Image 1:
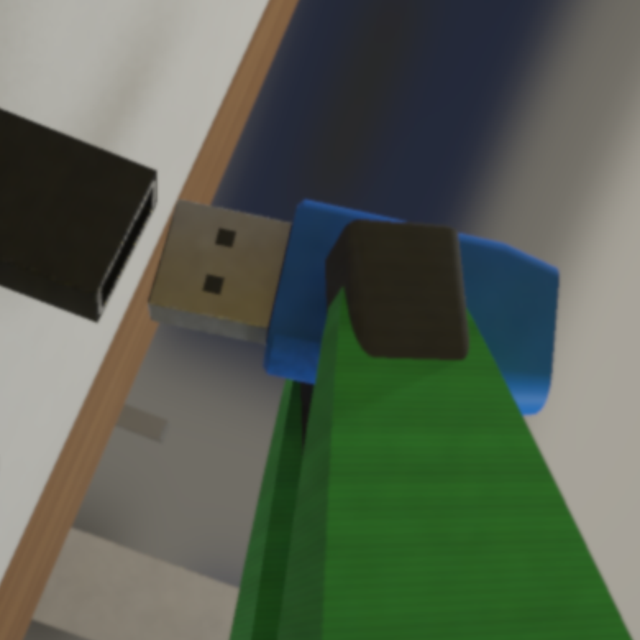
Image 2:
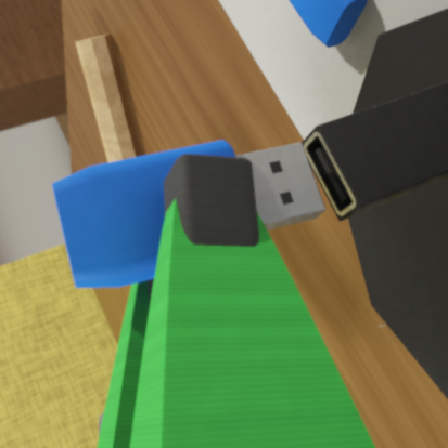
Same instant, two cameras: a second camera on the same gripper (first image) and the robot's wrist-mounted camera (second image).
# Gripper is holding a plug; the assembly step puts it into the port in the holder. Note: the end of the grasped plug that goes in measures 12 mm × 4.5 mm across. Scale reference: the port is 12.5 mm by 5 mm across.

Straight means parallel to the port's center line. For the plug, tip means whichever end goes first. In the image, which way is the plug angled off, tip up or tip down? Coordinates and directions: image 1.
Tip down

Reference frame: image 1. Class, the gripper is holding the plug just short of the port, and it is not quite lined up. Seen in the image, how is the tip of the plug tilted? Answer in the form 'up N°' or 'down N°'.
down 9°

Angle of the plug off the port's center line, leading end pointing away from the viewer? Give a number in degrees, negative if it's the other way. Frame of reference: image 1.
+1

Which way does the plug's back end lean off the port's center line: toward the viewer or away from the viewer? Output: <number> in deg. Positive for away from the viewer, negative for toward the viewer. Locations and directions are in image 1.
-1

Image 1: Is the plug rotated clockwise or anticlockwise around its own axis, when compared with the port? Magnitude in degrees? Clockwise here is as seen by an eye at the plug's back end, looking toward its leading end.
0°

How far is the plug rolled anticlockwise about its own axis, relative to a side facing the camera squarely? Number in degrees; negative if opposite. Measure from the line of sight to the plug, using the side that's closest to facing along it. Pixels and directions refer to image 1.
-26
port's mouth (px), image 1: (127, 246)
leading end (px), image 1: (163, 259)
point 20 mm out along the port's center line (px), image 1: (313, 319)
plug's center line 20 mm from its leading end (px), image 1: (357, 300)
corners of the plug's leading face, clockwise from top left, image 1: (177, 197), (179, 219), (149, 321), (146, 303)
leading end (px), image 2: (309, 180)
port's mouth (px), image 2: (328, 174)
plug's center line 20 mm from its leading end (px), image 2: (192, 206)
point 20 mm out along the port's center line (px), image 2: (222, 213)
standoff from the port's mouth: 3.8 mm
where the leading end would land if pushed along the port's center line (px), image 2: (328, 173)
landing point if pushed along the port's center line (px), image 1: (128, 245)

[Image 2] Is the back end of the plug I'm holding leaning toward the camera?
No.
